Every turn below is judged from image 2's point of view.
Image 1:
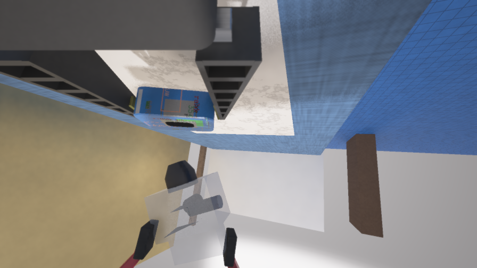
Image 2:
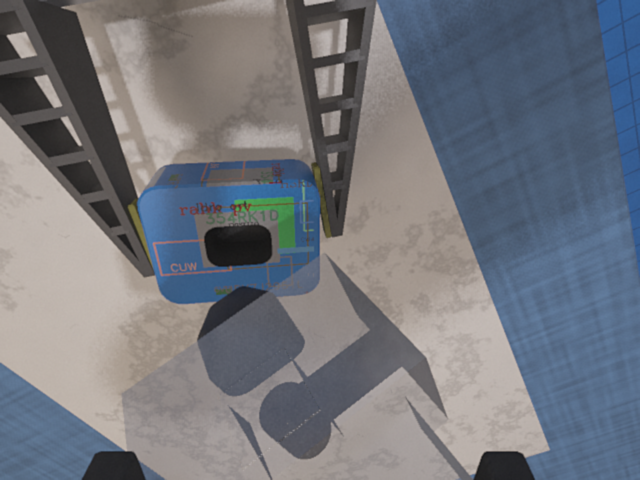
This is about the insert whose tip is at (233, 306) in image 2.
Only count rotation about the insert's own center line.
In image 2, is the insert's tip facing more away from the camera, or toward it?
away

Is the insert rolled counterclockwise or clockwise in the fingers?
counterclockwise

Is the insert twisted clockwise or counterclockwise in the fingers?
counterclockwise
